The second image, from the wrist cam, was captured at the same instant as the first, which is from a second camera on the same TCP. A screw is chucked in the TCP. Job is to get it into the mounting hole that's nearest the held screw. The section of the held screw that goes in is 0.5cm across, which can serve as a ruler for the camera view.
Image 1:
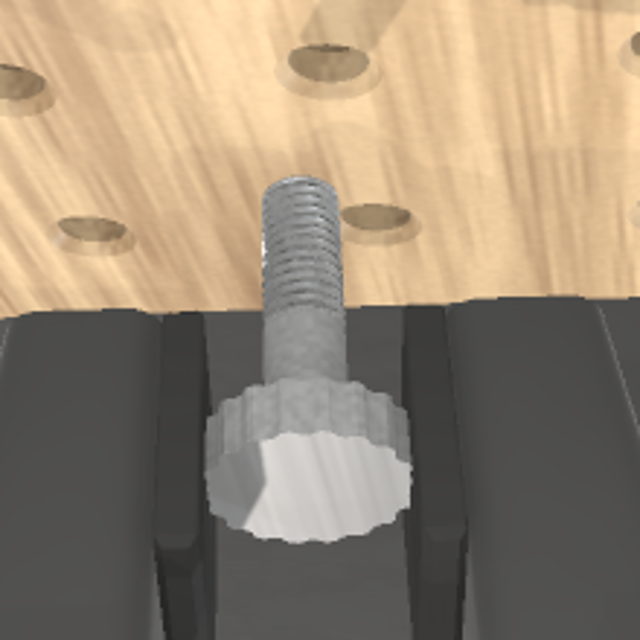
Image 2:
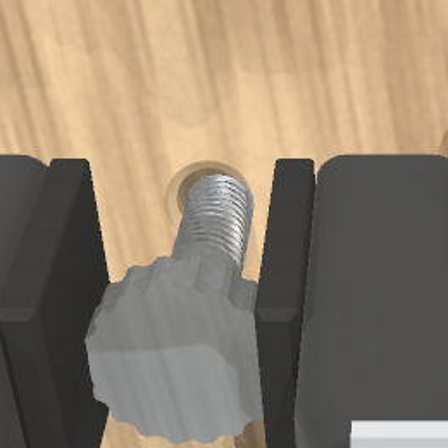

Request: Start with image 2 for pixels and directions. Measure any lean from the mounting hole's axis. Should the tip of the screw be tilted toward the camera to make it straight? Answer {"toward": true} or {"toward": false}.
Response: {"toward": false}

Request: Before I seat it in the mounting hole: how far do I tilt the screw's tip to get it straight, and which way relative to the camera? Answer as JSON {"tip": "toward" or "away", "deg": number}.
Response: {"tip": "away", "deg": 12}

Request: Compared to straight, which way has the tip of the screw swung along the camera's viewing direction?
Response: Toward the camera

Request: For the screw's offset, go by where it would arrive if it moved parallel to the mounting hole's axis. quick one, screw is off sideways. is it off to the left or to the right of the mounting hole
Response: to the right

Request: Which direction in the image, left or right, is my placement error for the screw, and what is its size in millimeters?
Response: Right, 0.9 mm

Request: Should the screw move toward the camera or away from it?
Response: away

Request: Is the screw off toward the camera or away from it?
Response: toward

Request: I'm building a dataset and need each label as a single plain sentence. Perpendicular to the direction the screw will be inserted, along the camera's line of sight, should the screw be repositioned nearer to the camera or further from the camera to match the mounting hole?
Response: It should be repositioned further from the camera.
